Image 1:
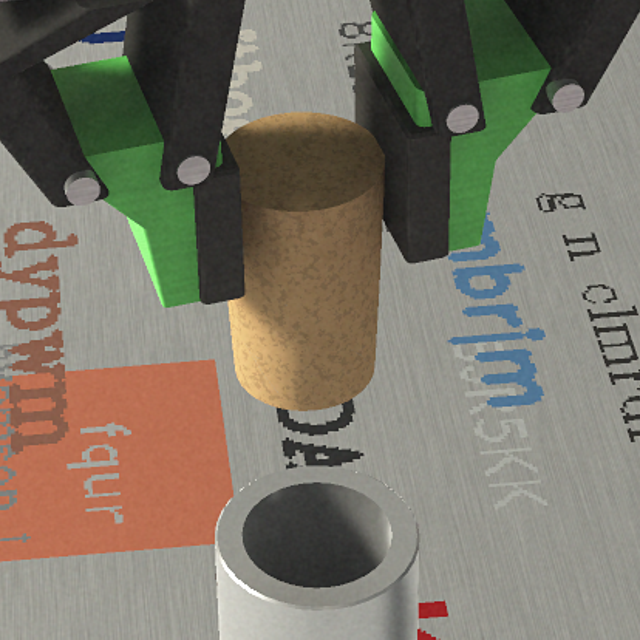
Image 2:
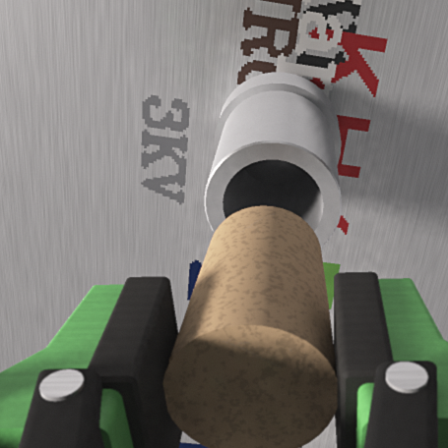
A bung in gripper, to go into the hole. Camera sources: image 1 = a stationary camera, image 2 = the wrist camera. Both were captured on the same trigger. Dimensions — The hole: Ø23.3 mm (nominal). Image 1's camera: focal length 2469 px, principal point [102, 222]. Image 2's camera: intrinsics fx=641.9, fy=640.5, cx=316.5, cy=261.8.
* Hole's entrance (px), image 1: [316, 533]
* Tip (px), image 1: [304, 364]
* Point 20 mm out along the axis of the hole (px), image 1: [315, 438]
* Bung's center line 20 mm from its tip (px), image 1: [302, 259]
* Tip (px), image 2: [265, 256]
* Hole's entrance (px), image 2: [273, 206]
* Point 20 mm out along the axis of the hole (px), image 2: [269, 249]
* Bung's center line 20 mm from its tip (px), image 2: [259, 319]
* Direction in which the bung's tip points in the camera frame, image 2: [-0.02, -0.51, 0.86]
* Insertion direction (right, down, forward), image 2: [-0.02, -0.52, 0.86]
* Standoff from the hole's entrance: 30.9 mm
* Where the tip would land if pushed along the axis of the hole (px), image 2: [271, 187]
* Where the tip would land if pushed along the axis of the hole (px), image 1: [307, 513]
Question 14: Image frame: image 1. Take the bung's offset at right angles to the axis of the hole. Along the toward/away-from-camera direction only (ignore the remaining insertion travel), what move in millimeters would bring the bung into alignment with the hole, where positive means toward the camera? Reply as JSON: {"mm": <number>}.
{"mm": 4.6}
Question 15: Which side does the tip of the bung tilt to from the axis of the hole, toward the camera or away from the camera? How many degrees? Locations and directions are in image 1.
0°
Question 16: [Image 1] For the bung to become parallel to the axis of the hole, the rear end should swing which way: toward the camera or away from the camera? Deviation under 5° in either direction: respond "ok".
ok
